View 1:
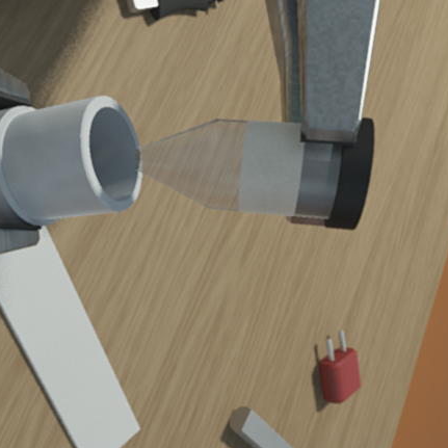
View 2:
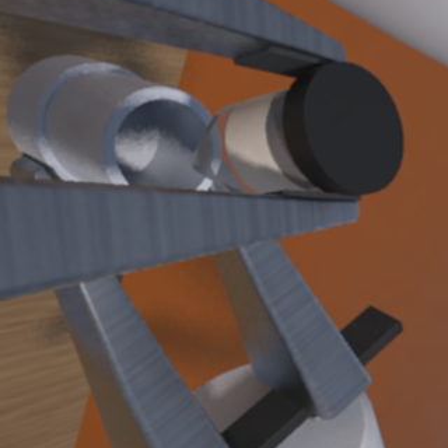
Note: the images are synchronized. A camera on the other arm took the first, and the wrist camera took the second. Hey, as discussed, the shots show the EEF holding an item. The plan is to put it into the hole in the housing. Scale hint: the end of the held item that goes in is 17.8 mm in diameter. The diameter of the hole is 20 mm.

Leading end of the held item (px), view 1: (137, 159)
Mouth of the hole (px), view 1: (115, 155)
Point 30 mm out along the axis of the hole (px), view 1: (248, 133)
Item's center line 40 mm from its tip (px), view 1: (334, 173)
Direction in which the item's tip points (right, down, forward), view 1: [-0.98, -0.11, 0.14]
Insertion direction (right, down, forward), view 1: [-0.90, 0.01, 0.43]
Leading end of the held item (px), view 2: (201, 163)
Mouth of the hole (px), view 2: (166, 150)
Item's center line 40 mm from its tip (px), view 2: (337, 133)
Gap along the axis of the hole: 6.8 mm
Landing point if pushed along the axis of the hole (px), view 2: (181, 156)
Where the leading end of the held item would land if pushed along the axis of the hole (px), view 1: (109, 163)
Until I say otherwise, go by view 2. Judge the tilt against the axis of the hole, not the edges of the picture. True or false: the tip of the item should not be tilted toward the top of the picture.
False
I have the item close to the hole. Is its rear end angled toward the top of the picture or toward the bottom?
Top
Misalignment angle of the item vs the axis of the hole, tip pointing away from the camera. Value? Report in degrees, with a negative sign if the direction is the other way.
6
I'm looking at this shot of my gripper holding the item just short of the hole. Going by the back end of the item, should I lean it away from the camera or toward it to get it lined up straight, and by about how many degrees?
Away from the camera, 6°
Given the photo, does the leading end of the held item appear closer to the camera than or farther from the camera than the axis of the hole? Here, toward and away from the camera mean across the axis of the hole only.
Farther
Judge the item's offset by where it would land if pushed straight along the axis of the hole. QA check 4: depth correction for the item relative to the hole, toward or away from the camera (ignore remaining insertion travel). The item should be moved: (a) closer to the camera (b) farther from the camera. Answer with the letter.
a
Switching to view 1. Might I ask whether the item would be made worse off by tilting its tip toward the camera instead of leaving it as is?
Yes
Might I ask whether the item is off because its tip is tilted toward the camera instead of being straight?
Yes
